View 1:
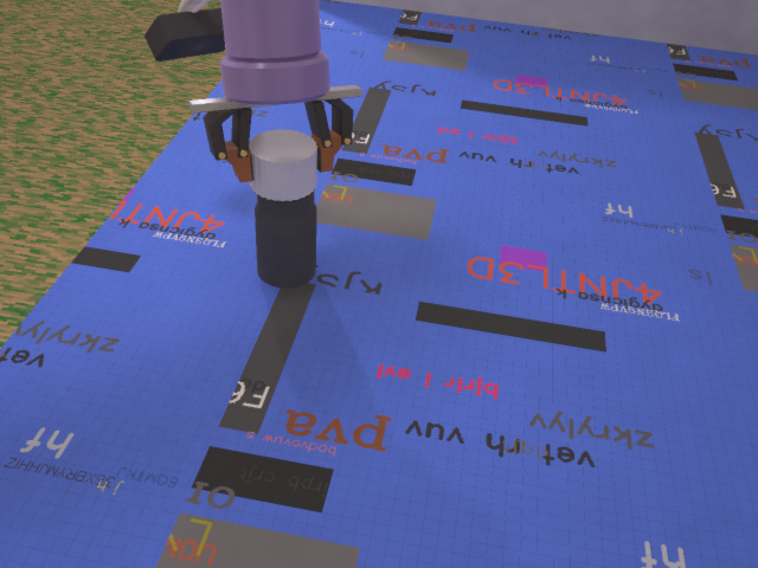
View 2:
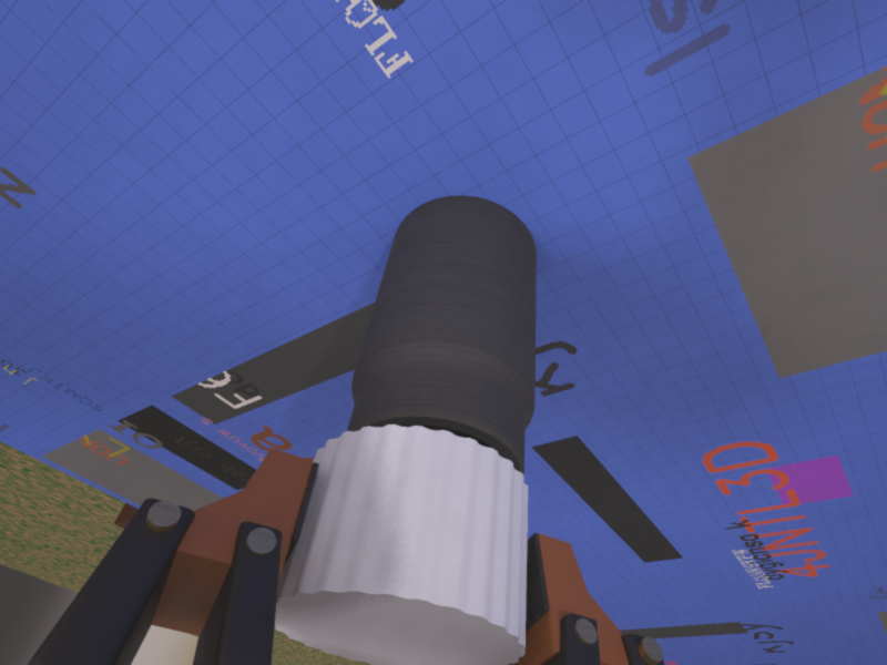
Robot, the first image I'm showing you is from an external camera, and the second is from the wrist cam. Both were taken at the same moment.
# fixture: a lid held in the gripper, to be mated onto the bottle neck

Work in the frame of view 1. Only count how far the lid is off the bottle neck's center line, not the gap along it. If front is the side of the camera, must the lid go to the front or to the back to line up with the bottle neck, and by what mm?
To the back, 1 mm.
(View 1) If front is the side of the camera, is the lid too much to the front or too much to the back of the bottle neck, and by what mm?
Too much to the front, 1 mm.
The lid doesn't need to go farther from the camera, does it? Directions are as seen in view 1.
Yes, it does.
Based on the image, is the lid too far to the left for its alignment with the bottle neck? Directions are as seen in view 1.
Yes
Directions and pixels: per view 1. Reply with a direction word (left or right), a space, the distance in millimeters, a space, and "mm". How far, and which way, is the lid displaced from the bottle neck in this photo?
left 2 mm
